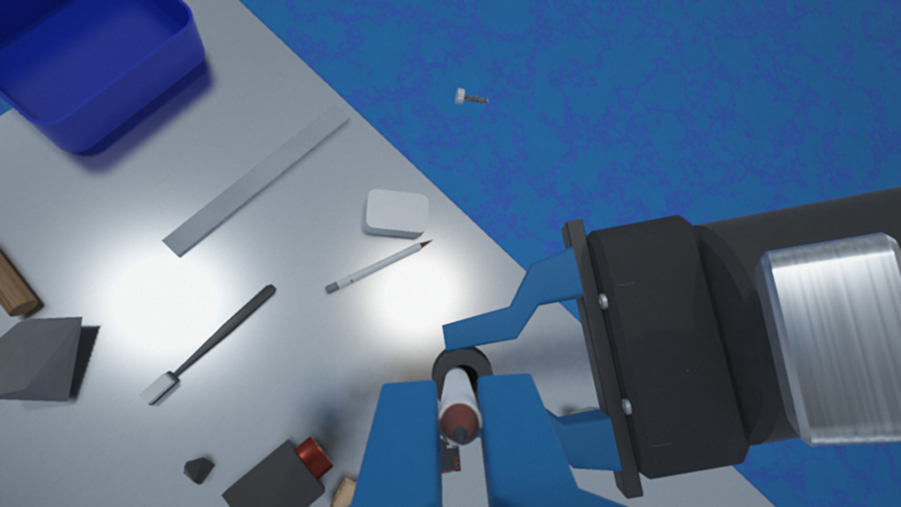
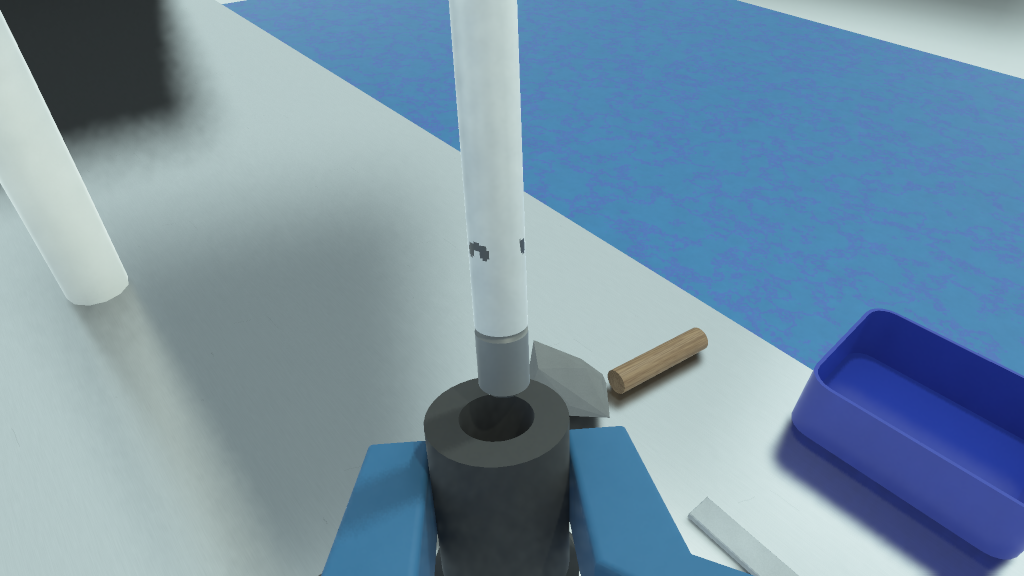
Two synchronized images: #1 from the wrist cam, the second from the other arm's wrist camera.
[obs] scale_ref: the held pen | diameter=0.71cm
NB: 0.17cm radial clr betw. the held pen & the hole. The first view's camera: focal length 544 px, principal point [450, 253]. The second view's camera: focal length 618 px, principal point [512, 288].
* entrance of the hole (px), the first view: [463, 380]
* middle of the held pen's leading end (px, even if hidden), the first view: [456, 378]
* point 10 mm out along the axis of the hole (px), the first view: [463, 383]
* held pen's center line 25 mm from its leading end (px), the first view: [457, 385]
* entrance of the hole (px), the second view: [496, 416]
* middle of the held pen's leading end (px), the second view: [504, 387]
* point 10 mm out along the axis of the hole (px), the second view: [492, 354]
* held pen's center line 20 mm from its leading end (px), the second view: [497, 253]
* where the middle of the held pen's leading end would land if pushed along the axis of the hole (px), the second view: [505, 406]
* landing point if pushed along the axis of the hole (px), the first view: [456, 377]
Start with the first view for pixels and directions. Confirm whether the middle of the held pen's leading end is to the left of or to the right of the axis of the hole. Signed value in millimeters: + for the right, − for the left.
-2.2
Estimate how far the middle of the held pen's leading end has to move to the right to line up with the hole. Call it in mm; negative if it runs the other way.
2.2
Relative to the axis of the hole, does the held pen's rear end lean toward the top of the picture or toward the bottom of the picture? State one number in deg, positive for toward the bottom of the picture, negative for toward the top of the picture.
0
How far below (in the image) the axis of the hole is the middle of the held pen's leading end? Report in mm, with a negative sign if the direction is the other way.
-1.0
